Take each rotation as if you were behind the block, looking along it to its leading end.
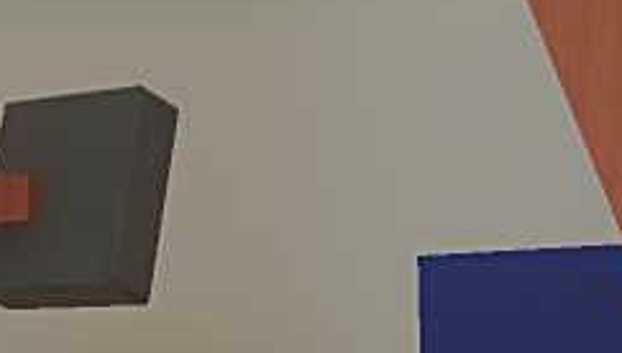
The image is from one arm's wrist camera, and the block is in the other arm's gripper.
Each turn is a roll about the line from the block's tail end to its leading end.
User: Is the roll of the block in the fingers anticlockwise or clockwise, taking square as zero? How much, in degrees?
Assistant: anticlockwise, 14°
